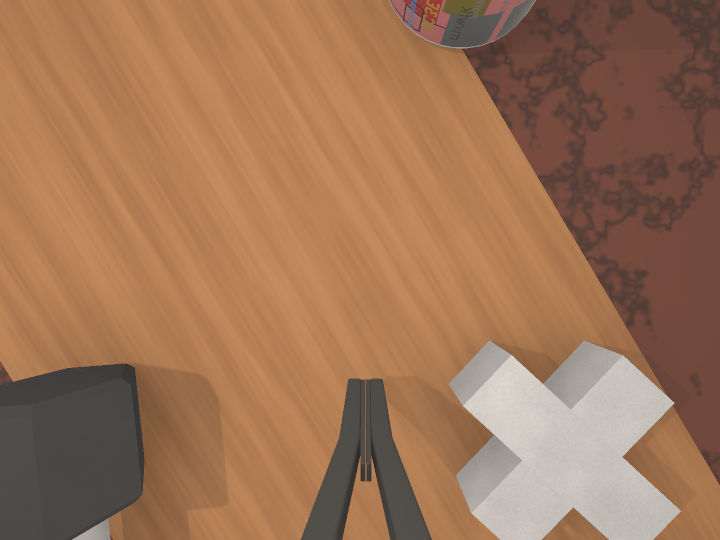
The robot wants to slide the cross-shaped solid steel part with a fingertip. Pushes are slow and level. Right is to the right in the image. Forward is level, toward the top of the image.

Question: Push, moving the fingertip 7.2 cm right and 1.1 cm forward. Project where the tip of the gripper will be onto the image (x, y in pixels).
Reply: (548, 360)

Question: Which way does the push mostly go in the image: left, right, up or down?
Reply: right

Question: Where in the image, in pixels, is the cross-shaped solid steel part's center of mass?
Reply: (555, 442)

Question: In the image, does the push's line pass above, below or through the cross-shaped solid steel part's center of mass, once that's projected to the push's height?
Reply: Above it

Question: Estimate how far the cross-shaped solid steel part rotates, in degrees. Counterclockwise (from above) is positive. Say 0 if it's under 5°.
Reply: -34

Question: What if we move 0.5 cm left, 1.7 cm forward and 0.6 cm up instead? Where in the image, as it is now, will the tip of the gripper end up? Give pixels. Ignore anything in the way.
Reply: (352, 348)
